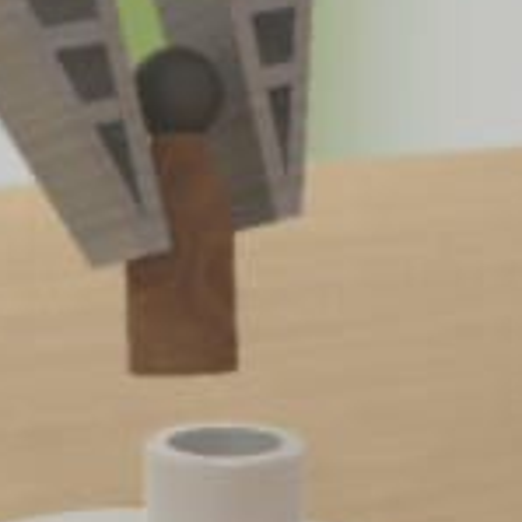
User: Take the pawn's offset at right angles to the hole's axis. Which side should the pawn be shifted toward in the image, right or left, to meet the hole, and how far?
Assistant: Right, 6.3 mm
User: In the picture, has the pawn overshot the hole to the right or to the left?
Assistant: It has overshot to the left.
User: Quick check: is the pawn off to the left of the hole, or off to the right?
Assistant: It's off to the left.
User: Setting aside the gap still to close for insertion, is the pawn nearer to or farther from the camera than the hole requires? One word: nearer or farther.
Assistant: nearer
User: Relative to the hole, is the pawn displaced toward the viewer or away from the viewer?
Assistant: Toward the viewer
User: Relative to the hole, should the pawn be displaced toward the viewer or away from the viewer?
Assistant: Away from the viewer
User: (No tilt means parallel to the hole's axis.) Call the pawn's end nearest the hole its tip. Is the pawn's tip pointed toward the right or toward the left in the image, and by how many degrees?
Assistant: Toward the right, 2°
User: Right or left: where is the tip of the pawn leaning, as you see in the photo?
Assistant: right
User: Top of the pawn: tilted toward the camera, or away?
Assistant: Away
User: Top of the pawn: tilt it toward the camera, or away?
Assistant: Toward
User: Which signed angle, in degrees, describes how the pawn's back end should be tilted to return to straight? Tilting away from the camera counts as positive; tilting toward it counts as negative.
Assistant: -16°
